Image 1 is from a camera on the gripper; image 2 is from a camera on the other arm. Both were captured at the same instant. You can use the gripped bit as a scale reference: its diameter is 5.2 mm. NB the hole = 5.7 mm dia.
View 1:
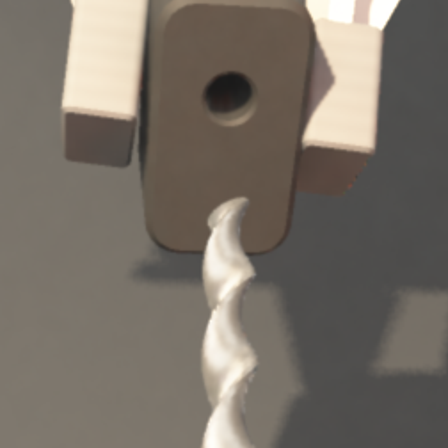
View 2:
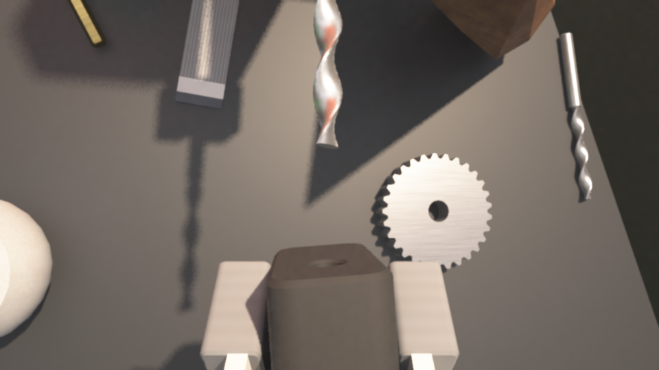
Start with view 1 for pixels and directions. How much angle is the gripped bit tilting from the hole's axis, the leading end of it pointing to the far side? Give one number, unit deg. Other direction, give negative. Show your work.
Leading end at [228, 212]
30 mm back along its center line: [230, 411]
If it were straight, that would be at [265, 368]
The difference has a component of 36.2 px to the far side
At about 9.59 px/mm, that's 36.2 / 9.59 = 3.8 mm
Its back end leans asin(3.8 / 30) = 7° that way, so its leading end points to the near side
Answer: -7
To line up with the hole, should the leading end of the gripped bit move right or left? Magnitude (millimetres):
Right, 3.3 mm
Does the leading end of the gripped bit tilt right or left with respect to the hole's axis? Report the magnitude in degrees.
Right, 7°
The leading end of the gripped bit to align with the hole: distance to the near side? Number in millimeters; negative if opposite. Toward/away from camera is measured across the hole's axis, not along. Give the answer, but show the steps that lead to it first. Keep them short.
View 1: leading end at [228, 212], hole at [230, 99]
View 2: leading end at [327, 146], hole at [327, 262]
Let g be the gap along the axis, d the offset away from view 1's camera, and s the offset to the right in view 1
s ≈ -3.3 mm
In view 1 it looks 11.0 mm out along the axis: 0.36 g + 0.93 d + 0.03 s = 11.0
In view 2 it looks 19.9 mm out along the axis: 0.98 g + 0.17 d - 0.07 s = 19.9
Solving: g = 19.3 mm, d = 4.5 mm
Answer: +4.5
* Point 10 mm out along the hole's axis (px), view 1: [239, 131]
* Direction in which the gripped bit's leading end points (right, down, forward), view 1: [0.00, -0.68, 0.73]
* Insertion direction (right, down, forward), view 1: [-0.09, -0.56, 0.82]
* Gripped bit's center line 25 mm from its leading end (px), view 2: [327, 11]
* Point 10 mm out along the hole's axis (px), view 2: [322, 201]
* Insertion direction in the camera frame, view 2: [0.07, 1.00, 0.01]
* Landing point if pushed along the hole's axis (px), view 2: [334, 256]
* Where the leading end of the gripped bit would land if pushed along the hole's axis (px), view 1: [211, 141]
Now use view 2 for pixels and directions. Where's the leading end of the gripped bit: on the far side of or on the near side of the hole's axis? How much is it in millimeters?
Far side, 5.4 mm
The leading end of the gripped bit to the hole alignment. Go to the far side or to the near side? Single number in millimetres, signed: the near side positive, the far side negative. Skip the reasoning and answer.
+5.4
